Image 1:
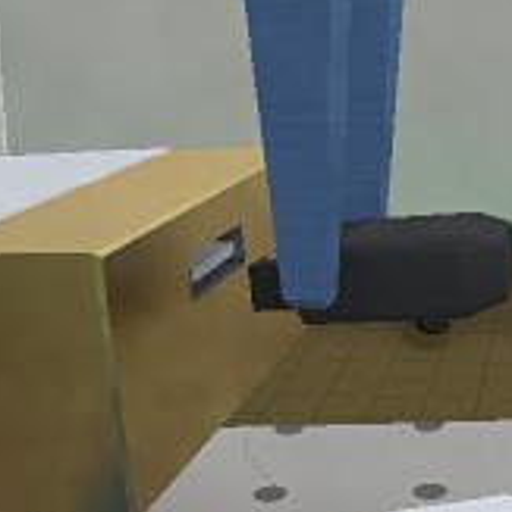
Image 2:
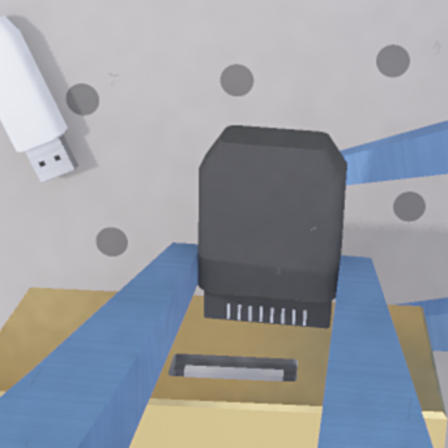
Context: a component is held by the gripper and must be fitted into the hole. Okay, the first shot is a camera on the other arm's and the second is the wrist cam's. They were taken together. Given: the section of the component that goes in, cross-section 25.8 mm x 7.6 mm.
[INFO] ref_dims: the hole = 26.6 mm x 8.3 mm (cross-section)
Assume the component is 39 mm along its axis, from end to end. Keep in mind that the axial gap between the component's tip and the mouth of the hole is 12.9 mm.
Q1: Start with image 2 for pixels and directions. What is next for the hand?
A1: Swing the component's tail end 4° to the far side, pivoting on its tip. Roll it 4° counterclockwise, as seen from its tail end. Move the component 7 mm left. Then guide it straight in.
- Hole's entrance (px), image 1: [218, 261]
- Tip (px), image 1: [275, 272]
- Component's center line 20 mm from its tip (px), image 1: [391, 265]
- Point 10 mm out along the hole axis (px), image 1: [271, 261]
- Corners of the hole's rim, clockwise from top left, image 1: [187, 257], [241, 222], [245, 264], [192, 305]
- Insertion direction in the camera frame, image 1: [-0.96, -0.02, 0.29]
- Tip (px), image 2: [268, 313]
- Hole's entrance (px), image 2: [234, 367]
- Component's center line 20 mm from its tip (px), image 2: [272, 227]
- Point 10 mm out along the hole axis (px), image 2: [235, 324]
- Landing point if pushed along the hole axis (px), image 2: [266, 368]
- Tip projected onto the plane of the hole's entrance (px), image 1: [204, 271]
